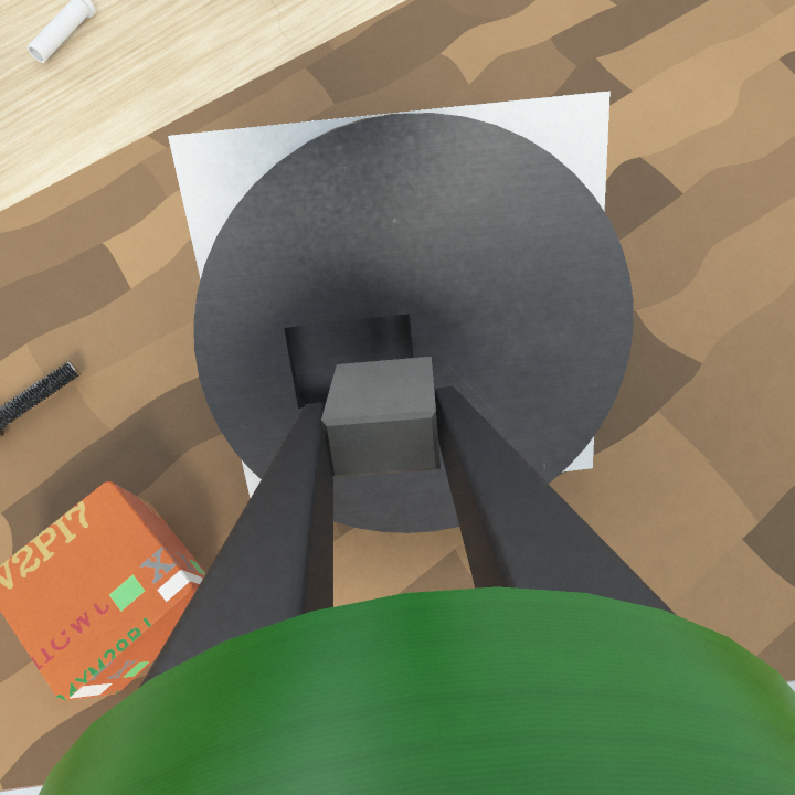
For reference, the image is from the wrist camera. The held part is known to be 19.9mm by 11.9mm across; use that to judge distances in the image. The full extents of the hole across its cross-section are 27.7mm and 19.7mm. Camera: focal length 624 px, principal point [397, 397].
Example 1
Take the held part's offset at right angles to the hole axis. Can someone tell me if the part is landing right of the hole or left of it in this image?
It's landing right of it.
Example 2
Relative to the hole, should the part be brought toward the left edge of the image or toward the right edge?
It should be brought toward the left edge.
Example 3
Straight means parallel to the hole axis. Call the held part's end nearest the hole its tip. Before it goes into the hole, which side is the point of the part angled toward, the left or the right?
It's angled toward the right.
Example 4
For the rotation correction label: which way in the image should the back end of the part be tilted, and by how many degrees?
Right, 5°
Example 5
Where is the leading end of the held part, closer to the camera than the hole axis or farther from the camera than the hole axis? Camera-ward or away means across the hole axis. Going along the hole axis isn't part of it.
farther
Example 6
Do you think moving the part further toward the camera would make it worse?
No
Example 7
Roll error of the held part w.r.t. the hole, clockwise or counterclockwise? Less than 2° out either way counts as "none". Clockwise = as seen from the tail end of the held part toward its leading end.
none
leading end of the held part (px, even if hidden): [386, 384]
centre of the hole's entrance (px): [352, 362]
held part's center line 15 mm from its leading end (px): [384, 416]
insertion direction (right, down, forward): [-0.08, -0.41, 0.91]
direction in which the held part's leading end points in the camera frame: [0.02, -0.43, 0.90]
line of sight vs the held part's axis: 24°
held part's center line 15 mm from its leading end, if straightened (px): [391, 415]
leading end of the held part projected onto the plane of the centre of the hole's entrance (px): [384, 368]
